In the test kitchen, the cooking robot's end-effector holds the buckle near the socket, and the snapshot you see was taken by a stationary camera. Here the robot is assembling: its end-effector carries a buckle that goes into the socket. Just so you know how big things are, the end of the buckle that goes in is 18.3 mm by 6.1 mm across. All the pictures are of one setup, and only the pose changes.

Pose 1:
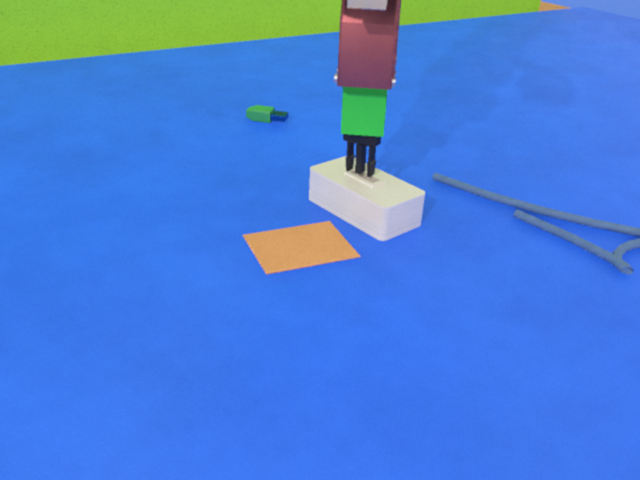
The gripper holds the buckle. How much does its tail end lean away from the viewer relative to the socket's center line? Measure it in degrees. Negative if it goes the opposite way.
1
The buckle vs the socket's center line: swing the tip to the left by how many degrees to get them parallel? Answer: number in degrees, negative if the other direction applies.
2
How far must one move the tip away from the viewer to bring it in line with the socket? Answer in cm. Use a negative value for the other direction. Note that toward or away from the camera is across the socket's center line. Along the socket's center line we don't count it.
-0.36
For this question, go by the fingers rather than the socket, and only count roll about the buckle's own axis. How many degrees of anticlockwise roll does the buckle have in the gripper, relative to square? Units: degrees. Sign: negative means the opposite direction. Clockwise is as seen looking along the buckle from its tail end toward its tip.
-26
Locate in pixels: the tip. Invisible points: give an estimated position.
[360, 172]
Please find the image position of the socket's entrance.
[365, 176]
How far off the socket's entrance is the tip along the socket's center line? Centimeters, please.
0.04 cm

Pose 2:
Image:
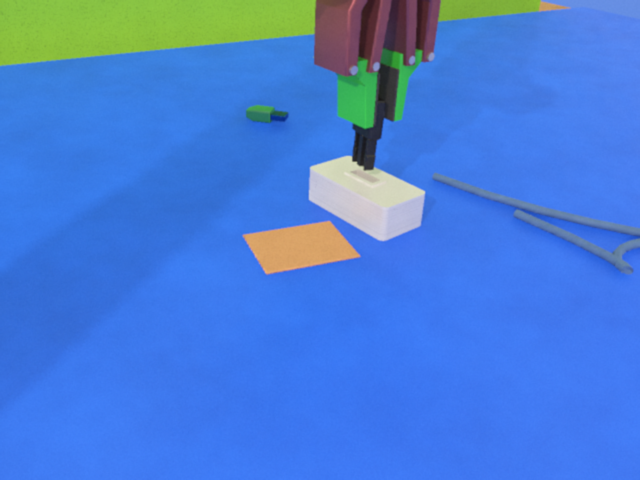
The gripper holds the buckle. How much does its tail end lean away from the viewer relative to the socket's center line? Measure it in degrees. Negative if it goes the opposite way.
4
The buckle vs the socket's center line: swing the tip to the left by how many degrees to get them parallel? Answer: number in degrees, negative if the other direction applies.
-2
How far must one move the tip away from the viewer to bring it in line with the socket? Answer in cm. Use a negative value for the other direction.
-0.21
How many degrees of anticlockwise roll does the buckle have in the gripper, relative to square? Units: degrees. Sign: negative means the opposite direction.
-14
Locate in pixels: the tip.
[362, 165]
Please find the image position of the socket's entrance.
[365, 176]
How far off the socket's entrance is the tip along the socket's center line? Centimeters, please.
0.56 cm

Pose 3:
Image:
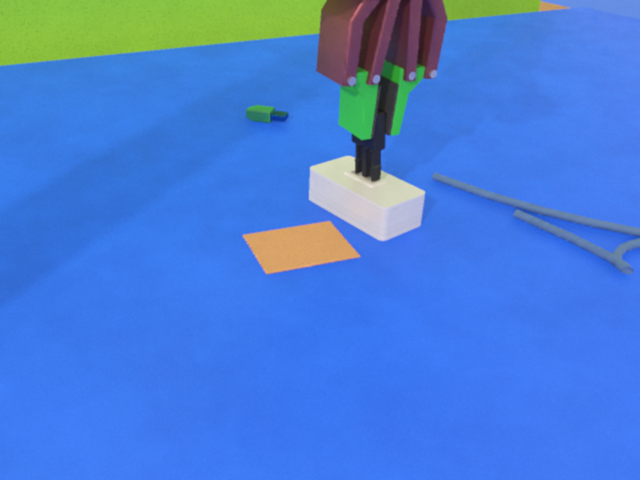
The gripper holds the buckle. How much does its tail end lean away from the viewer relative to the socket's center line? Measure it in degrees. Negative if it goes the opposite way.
0
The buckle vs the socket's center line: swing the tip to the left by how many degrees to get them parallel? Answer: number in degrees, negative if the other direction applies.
4
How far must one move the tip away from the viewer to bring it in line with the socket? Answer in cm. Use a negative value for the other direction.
0.13
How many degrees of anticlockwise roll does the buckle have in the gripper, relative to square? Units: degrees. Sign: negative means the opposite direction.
4
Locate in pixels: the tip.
[367, 176]
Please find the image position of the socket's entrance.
[365, 176]
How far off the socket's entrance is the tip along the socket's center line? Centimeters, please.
0.07 cm

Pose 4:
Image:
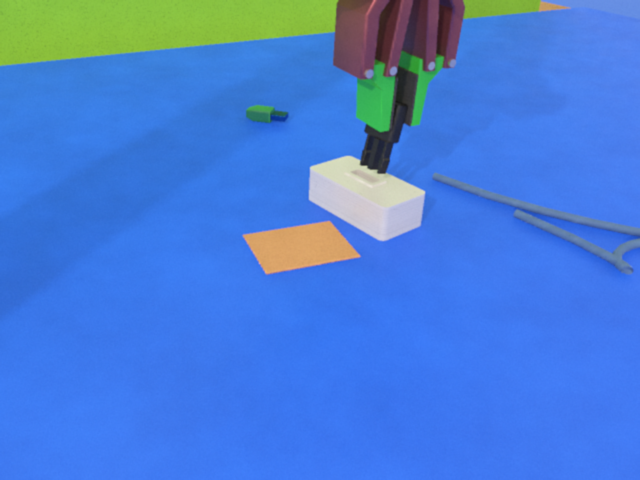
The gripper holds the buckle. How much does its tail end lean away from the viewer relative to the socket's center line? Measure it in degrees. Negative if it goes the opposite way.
11
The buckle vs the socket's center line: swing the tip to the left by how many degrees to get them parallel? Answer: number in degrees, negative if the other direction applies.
-9
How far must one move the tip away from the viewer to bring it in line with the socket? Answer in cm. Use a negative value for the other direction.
0.18
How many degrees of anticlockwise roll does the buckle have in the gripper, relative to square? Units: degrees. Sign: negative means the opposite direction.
9
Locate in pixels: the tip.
[372, 169]
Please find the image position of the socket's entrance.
[365, 176]
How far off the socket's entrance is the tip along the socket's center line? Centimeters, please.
0.53 cm

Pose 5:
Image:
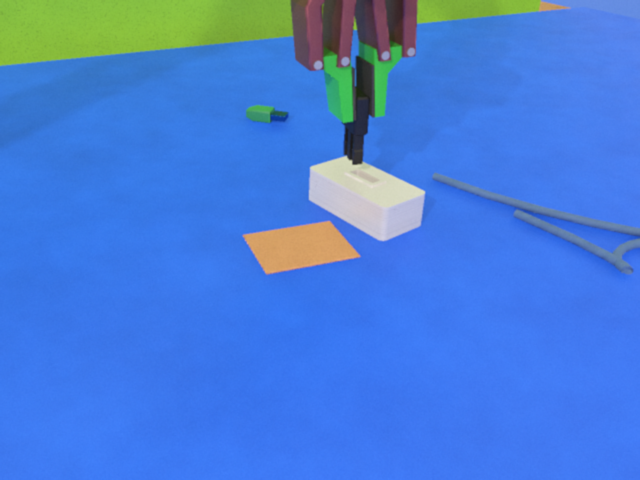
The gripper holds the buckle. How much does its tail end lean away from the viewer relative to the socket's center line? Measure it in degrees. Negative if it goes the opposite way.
-1
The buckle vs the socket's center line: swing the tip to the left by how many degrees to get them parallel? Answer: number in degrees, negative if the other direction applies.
1
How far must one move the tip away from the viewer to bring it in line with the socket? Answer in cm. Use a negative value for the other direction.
-0.79
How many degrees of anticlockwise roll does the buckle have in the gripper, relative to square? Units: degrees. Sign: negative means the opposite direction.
0
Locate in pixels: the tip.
[352, 159]
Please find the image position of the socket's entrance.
[365, 176]
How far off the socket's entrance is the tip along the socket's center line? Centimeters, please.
0.68 cm

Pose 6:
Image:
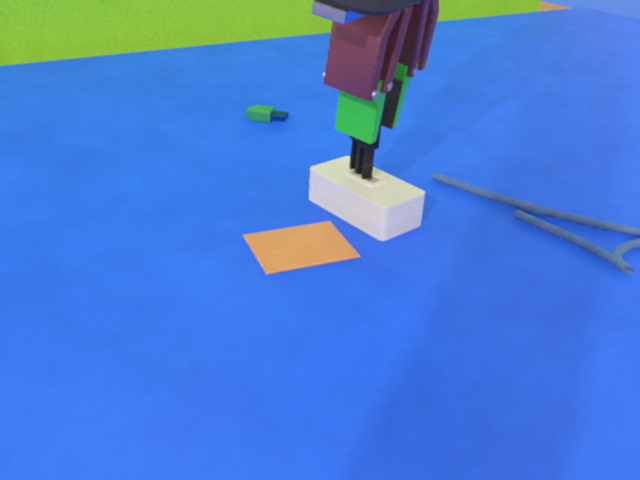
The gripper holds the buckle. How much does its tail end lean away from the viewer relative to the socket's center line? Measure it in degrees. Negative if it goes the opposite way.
-1
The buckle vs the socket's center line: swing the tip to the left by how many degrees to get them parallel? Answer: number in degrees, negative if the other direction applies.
-1
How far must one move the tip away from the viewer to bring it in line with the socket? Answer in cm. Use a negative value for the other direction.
-0.29
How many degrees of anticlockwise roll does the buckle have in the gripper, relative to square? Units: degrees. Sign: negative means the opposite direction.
-31
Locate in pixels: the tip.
[360, 173]
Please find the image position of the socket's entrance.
[365, 176]
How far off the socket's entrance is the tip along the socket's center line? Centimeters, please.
0.04 cm

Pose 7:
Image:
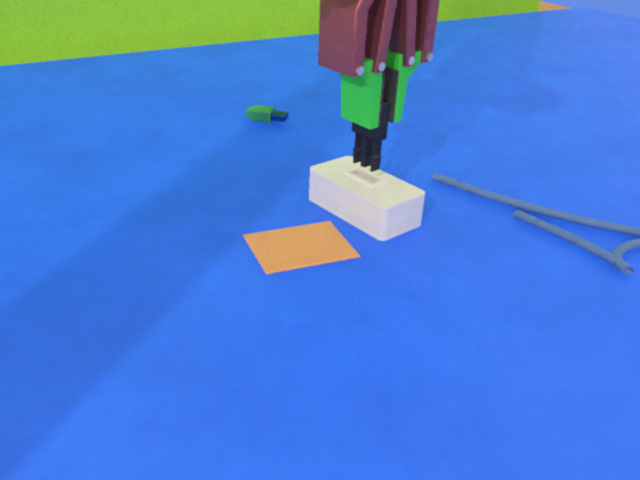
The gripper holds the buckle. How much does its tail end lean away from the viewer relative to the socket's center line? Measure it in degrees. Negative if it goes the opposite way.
0
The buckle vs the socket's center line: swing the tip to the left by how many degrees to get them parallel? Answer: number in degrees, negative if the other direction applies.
0
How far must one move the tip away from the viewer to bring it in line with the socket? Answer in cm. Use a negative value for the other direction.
0.00
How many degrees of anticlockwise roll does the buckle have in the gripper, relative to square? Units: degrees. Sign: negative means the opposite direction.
0
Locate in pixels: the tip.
[366, 166]
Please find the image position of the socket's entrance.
[365, 176]
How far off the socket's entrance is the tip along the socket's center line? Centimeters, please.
0.64 cm

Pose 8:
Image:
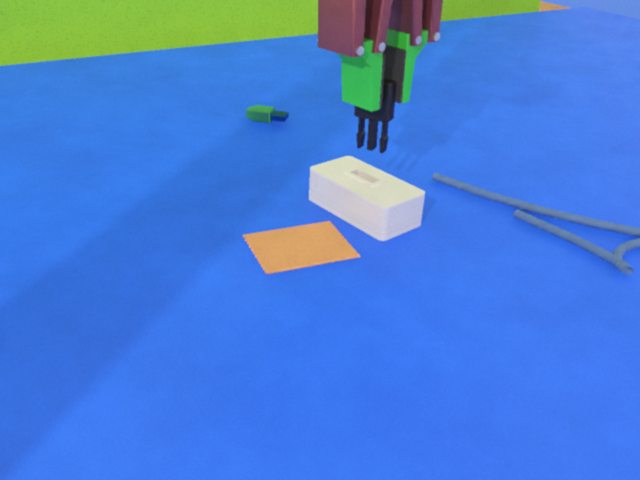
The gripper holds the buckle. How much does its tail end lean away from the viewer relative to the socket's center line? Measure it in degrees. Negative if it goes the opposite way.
0
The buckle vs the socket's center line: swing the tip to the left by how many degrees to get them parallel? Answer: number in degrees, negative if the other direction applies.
1
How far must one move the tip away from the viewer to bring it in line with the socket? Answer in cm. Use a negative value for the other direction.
-0.45
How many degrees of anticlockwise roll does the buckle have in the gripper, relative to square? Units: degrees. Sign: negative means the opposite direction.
21
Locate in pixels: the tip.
[371, 149]
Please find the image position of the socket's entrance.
[365, 176]
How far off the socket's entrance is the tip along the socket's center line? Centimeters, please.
1.54 cm
